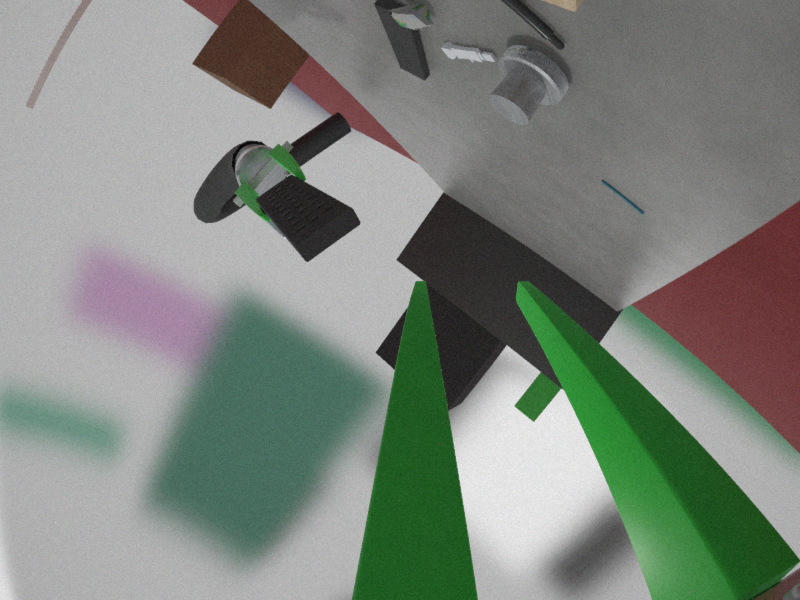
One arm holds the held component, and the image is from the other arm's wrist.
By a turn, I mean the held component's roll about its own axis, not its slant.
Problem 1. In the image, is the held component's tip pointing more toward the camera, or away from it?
Toward
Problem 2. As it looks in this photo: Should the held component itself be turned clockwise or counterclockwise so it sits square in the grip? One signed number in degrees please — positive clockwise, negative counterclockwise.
-15
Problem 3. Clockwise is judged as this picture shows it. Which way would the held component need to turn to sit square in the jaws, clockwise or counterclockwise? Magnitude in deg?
Counterclockwise, 15°
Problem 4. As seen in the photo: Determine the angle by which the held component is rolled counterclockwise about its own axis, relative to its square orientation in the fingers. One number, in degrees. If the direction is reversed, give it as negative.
-15
